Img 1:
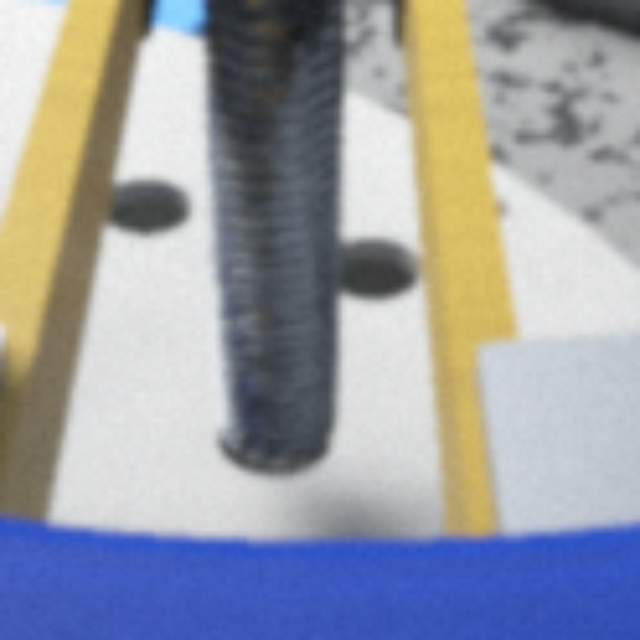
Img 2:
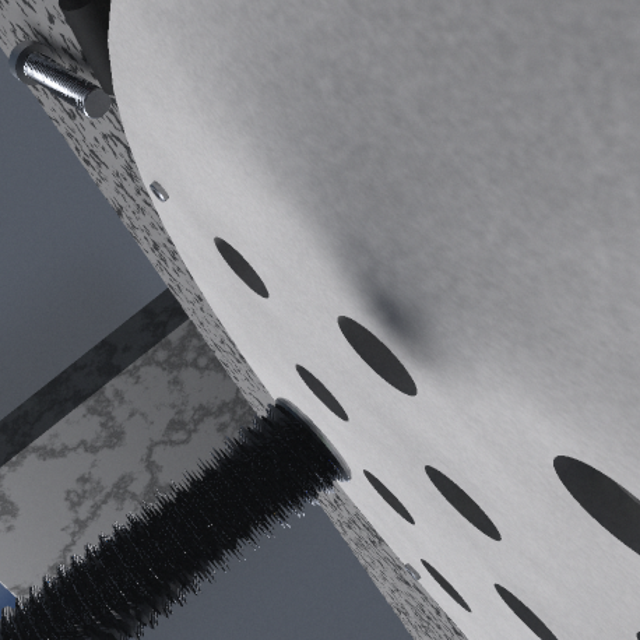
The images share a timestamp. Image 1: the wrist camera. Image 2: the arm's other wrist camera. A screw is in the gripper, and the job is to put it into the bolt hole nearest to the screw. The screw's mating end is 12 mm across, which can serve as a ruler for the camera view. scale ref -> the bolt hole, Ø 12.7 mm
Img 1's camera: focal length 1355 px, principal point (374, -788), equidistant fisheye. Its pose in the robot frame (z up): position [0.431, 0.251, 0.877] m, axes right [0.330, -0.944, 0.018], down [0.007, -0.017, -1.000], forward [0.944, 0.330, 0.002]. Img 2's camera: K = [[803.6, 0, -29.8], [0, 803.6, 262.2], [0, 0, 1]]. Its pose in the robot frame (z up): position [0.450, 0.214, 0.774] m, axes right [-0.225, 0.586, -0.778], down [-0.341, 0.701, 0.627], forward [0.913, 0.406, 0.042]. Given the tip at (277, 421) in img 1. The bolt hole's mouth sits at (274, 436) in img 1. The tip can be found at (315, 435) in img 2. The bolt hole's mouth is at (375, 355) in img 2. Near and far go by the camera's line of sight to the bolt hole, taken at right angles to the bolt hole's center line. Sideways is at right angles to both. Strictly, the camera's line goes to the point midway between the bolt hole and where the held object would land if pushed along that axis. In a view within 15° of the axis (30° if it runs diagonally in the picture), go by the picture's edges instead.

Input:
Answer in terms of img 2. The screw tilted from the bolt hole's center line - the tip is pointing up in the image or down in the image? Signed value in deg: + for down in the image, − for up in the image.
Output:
0.4
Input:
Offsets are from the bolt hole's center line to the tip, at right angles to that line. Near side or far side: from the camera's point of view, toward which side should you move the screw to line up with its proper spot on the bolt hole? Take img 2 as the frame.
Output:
Far side
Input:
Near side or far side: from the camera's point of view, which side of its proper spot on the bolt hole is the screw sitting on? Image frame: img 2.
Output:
Near side
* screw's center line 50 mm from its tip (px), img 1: (274, 53)
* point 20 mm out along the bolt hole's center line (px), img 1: (270, 325)
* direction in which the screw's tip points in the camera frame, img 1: [-0.03, 1.00, 0.00]
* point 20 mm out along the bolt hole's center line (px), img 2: (248, 454)
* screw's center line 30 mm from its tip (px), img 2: (109, 593)
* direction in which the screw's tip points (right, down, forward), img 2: [0.78, -0.62, -0.04]
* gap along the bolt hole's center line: 13.4 mm
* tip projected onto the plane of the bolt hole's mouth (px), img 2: (408, 363)
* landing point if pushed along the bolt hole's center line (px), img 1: (280, 492)
